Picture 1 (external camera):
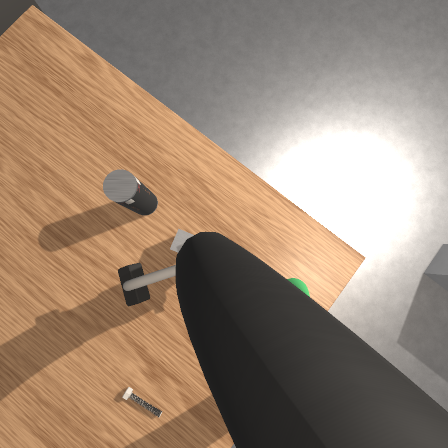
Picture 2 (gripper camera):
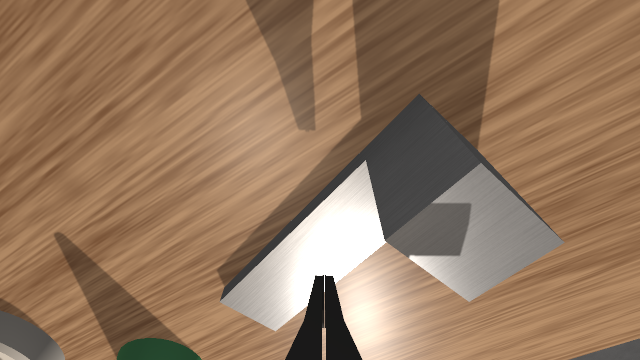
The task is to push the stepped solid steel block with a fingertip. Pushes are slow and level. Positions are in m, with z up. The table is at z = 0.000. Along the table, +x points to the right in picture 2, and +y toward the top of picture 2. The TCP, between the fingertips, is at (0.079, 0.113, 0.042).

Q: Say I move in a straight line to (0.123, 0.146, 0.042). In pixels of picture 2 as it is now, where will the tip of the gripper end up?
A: (443, 221)

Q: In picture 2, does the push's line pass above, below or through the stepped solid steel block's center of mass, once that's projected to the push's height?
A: Through it

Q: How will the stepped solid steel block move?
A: It slides along with almost no turn.
